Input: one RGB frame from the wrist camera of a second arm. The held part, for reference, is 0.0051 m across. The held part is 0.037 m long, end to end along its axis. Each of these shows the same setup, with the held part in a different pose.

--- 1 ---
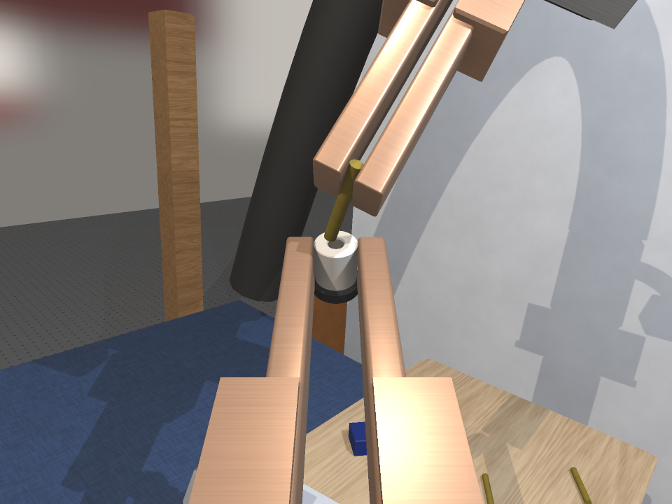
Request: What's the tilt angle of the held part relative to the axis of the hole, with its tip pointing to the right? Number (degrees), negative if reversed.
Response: -15

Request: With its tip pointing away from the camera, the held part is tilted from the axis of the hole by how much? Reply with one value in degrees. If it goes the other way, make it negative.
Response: 9

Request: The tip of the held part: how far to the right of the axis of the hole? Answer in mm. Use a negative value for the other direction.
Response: -2.3

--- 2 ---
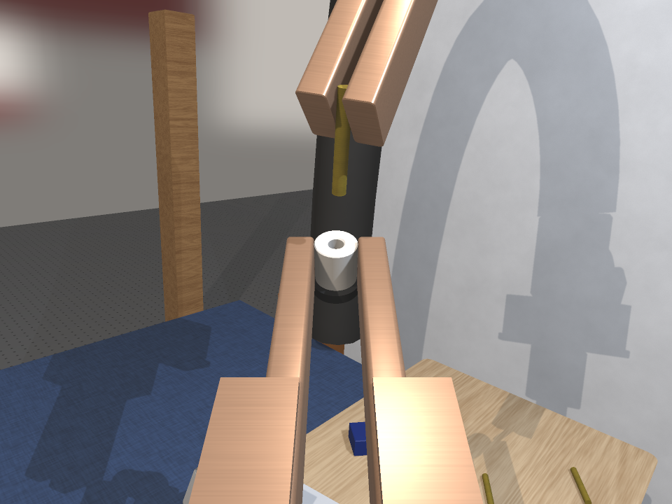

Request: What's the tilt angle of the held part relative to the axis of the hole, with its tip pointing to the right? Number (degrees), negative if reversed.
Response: -3

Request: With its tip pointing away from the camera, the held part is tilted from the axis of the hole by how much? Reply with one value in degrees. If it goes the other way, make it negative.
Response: -7

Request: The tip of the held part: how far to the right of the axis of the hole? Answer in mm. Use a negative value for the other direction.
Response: 1.1

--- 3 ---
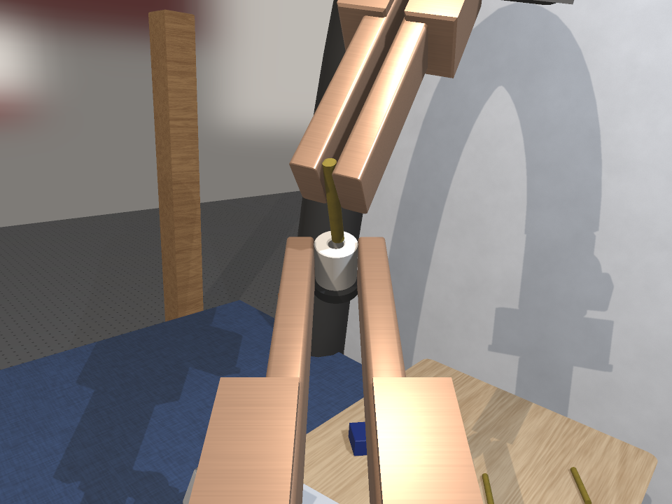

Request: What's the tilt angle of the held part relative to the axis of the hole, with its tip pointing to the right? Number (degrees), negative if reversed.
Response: 5

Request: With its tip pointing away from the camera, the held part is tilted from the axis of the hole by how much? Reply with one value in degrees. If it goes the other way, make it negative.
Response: 6

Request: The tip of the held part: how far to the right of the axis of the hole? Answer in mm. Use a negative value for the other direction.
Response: 0.8

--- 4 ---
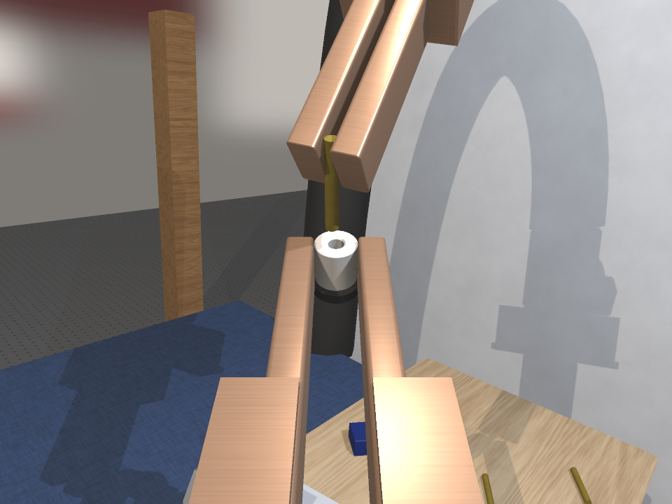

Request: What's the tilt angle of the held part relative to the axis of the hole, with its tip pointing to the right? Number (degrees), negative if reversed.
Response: 0

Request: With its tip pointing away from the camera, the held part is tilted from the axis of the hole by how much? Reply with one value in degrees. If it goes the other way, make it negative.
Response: 0

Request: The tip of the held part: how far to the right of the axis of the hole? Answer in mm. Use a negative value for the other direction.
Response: -1.5
